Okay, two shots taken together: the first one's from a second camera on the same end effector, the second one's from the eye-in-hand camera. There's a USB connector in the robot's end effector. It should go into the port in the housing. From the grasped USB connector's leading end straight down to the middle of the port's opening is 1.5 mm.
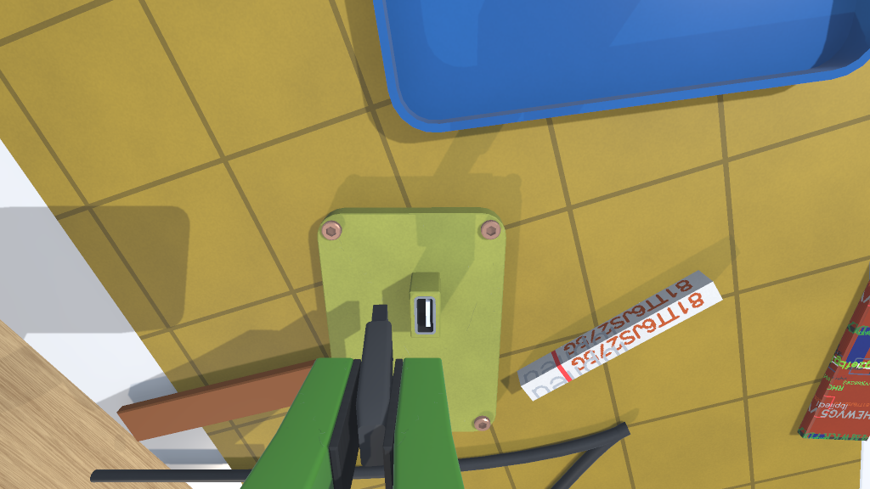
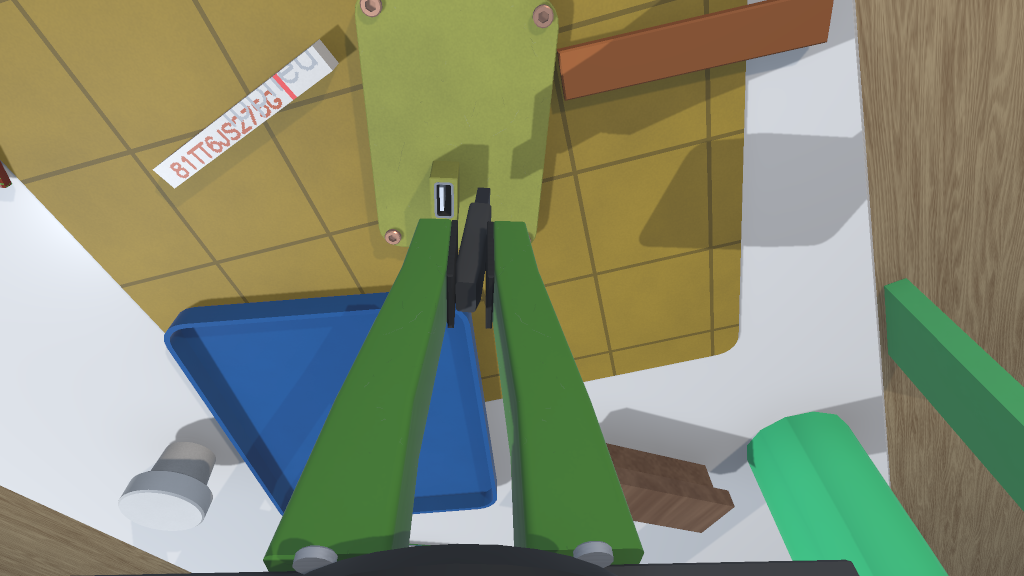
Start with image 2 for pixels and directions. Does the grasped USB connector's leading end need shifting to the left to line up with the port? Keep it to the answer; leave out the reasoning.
Yes
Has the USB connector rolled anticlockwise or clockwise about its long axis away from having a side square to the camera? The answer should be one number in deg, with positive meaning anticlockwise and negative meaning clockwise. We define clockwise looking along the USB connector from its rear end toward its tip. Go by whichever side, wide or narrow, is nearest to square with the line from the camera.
8
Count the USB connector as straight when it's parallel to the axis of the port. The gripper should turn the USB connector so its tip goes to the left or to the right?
So the tip goes to the left.
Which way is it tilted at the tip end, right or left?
right
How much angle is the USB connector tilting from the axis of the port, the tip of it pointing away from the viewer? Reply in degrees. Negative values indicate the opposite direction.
-3
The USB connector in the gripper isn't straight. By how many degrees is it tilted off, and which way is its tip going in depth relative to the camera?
3°, tip toward the camera
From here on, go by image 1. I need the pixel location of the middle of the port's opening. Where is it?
[425, 315]
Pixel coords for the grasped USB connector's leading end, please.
[381, 320]
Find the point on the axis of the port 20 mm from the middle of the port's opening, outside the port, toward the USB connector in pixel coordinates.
[422, 354]
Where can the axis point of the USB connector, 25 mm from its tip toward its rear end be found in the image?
[378, 368]
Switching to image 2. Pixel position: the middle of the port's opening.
[444, 200]
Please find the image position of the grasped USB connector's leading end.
[483, 202]
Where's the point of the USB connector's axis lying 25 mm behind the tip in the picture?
[476, 242]
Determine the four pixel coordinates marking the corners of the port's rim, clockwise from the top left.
[436, 184], [451, 185], [451, 216], [437, 215]
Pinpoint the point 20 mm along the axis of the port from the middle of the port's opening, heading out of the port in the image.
[440, 230]
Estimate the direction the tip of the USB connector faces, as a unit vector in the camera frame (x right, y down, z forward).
[0.05, -0.64, 0.77]
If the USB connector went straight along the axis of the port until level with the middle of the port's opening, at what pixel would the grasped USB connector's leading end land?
[483, 200]
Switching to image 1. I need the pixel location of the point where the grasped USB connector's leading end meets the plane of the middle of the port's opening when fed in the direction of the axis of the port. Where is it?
[381, 318]
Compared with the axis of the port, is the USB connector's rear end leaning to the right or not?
Yes
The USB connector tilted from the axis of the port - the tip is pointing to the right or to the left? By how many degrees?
5° left
